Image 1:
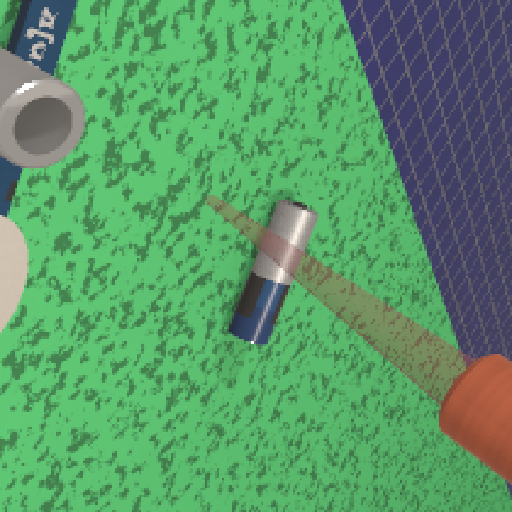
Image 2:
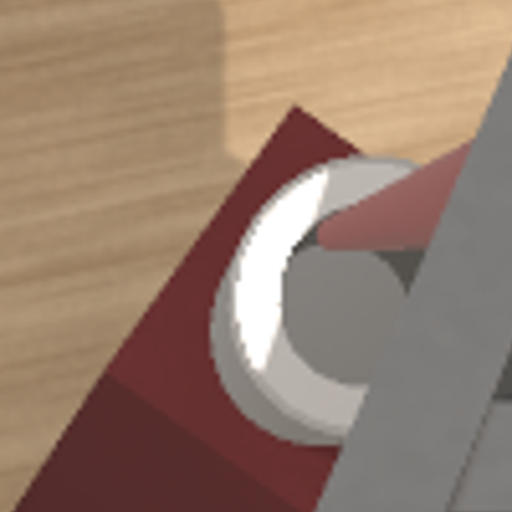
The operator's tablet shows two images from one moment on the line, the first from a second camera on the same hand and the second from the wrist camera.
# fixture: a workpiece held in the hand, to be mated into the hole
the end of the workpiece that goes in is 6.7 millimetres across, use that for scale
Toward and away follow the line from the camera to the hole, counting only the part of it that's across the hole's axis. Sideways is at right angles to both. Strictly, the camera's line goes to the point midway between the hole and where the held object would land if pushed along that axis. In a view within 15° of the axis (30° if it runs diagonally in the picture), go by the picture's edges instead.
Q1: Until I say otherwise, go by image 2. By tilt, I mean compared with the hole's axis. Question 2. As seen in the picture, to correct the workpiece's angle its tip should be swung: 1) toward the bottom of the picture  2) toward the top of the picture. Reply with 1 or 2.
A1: 2
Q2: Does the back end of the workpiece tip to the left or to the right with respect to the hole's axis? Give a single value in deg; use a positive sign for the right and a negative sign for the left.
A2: 14
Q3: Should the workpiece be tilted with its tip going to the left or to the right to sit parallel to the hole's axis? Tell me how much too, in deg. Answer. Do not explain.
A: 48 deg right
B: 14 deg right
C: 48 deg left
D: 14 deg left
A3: B
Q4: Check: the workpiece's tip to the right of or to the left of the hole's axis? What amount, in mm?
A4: 3.0 mm left
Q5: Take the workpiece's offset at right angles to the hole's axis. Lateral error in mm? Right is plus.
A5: -3.0 mm
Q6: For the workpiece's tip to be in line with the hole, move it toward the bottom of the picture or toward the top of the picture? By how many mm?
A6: 1.2 mm down
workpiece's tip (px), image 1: (210, 199)
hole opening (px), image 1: (43, 125)
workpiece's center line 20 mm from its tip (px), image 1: (330, 288)
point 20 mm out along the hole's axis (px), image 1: (137, 180)
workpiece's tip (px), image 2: (333, 234)
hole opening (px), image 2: (367, 294)
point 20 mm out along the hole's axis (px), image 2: (389, 278)
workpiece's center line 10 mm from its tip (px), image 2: (404, 214)
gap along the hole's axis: 33.9 mm
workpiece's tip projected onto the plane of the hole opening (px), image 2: (304, 268)
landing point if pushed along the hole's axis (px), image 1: (43, 103)
